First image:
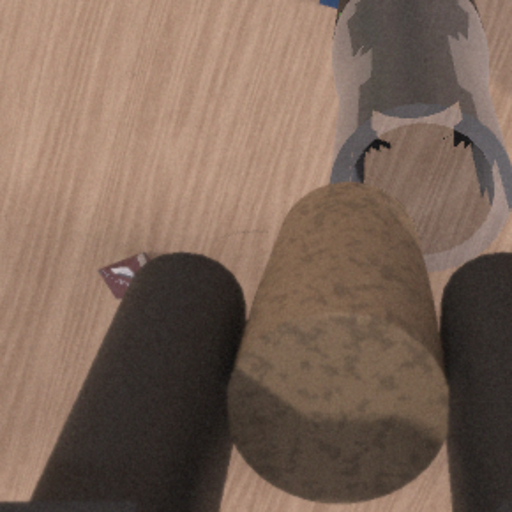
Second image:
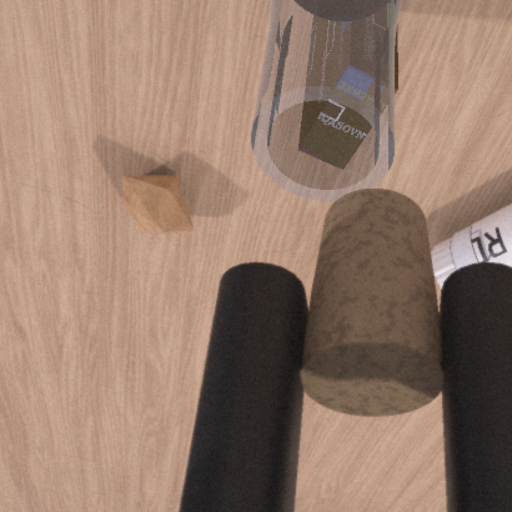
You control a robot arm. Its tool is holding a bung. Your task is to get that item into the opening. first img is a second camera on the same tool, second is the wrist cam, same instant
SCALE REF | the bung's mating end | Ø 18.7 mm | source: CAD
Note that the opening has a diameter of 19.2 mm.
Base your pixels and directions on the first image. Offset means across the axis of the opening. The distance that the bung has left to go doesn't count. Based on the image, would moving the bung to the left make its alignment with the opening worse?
Yes

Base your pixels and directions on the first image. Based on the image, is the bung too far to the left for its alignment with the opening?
Yes

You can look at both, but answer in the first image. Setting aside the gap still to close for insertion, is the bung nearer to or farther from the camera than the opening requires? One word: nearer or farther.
nearer

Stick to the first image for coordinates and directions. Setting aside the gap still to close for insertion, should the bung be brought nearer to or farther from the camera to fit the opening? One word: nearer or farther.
farther
